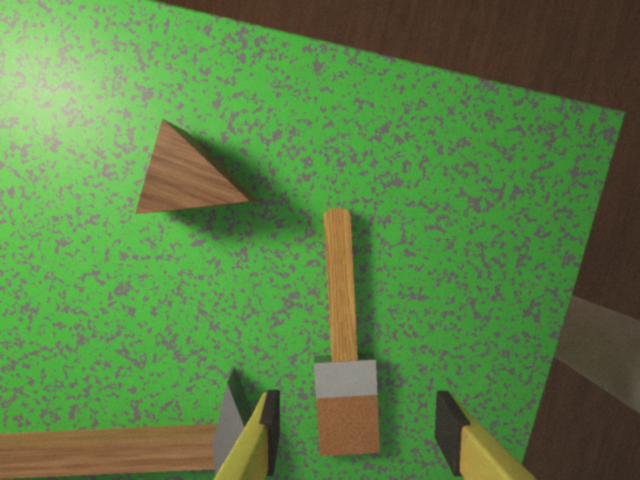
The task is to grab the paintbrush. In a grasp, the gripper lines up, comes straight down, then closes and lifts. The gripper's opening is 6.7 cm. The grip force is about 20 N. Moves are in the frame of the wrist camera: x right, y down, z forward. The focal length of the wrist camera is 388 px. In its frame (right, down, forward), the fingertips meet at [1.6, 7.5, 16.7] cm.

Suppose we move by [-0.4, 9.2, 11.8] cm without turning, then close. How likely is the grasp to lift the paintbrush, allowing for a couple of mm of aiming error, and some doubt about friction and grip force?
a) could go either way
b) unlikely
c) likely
b

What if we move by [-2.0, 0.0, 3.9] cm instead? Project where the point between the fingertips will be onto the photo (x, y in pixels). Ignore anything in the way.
[312, 380]

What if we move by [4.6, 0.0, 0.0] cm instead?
[463, 413]

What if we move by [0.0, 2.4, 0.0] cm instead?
[357, 469]

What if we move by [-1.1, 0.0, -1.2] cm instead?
[333, 426]

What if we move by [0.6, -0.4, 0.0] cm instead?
[370, 405]

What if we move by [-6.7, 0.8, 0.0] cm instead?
[201, 432]

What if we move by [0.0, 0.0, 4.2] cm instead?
[350, 378]
